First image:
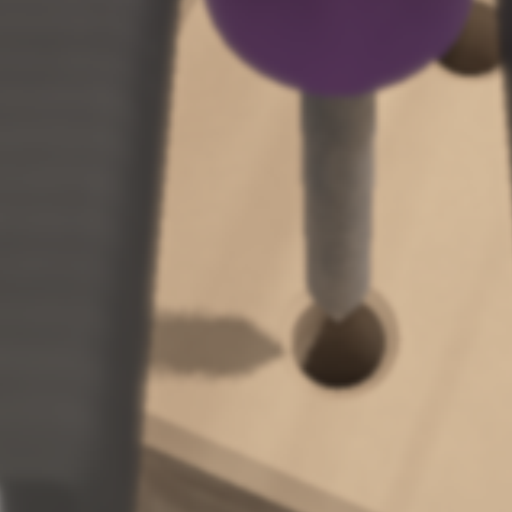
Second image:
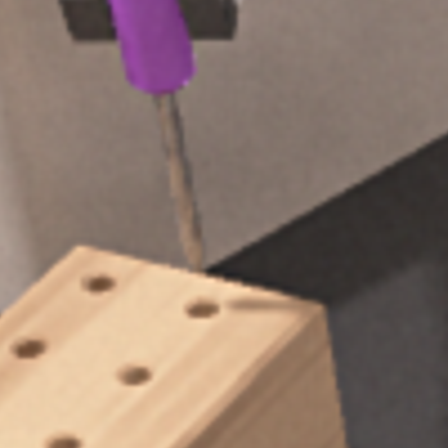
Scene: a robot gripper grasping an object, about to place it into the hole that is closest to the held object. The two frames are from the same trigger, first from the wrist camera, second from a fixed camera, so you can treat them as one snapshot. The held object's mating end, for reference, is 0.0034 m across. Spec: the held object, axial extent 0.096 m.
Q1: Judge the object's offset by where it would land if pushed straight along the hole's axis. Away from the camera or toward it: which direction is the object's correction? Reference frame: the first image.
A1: Away from the camera.
